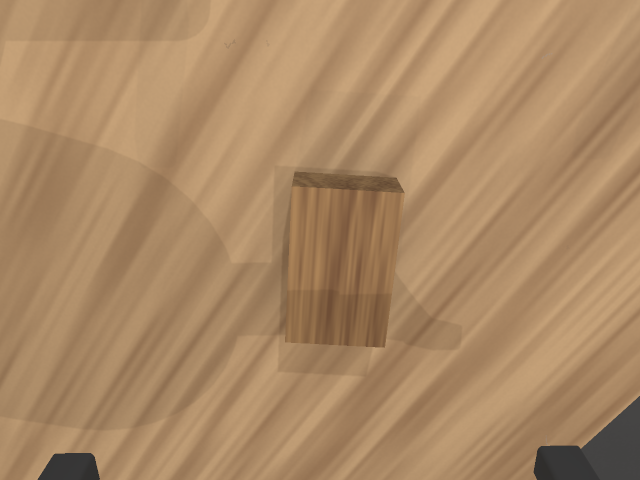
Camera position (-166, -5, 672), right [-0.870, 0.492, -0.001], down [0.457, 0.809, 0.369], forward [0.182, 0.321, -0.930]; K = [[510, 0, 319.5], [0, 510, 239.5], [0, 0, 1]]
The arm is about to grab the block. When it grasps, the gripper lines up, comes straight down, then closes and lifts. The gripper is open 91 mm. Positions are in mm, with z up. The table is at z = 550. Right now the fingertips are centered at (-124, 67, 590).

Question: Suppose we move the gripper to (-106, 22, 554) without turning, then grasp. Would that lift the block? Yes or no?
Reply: No
